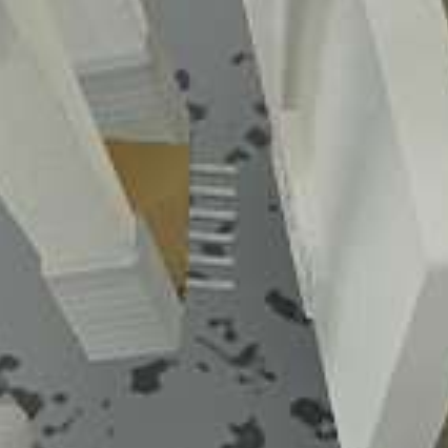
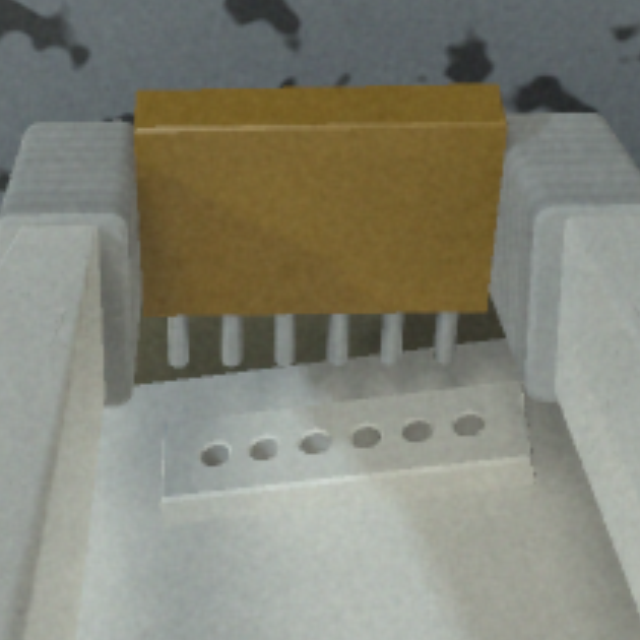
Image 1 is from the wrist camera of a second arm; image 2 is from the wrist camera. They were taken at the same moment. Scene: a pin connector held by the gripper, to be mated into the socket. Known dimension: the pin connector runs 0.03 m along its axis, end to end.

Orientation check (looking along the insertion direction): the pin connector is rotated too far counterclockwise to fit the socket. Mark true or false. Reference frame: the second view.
True
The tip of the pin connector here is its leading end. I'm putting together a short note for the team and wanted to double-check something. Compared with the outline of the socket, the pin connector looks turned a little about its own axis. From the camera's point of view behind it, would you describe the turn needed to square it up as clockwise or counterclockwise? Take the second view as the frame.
Clockwise
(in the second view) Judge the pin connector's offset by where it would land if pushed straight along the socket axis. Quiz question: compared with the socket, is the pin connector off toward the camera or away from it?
Away from it
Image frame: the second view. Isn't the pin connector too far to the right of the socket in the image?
No
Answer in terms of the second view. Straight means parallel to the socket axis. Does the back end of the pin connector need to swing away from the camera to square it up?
Yes
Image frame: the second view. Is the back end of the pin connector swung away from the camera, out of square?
No
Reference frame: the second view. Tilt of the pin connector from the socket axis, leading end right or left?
left
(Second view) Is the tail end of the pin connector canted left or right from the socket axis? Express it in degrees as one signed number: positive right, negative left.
+11
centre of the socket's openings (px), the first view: [291, 214]
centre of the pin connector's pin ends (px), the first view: [234, 228]
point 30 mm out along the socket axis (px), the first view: [122, 230]
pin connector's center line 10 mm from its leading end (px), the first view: [177, 224]
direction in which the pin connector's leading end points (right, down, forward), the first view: [1.00, 0.06, 0.02]
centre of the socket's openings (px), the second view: [340, 438]
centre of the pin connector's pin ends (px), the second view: [310, 358]
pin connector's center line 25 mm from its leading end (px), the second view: [317, 149]
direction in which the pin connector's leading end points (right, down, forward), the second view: [0.04, 0.75, 0.66]
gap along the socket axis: 10.3 mm
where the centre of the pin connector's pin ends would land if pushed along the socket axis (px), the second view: [328, 432]
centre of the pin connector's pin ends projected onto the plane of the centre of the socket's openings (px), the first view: [291, 223]
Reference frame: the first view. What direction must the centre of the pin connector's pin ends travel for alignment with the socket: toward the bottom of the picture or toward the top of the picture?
up
